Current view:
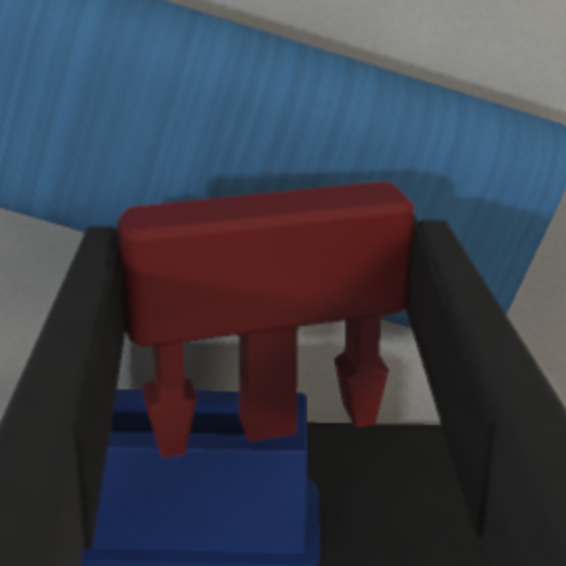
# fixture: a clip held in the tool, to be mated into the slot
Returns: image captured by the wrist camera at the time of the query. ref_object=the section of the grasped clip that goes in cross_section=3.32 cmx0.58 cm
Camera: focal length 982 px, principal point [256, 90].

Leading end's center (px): [267, 427]
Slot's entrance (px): [167, 417]
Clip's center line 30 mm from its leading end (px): [268, 228]
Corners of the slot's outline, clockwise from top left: [56, 401], [283, 405], [282, 435], [46, 430]
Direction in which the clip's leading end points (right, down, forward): [0.00, 0.95, 0.31]
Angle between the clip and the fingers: 93°
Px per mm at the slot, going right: 6.9
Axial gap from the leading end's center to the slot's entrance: 5.1 mm
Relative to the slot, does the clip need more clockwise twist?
Yes.
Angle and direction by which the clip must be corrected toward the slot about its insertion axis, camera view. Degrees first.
16° clockwise
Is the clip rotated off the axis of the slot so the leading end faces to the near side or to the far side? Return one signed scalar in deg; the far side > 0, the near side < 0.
-2
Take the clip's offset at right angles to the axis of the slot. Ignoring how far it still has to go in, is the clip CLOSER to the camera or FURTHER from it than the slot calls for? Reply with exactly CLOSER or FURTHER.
CLOSER
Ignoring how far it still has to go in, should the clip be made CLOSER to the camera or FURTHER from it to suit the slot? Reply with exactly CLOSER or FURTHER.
FURTHER
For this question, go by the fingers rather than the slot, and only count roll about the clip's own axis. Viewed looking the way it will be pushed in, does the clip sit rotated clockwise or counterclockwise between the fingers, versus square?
counterclockwise
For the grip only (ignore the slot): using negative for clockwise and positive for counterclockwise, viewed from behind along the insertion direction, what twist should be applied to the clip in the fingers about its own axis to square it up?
-12°
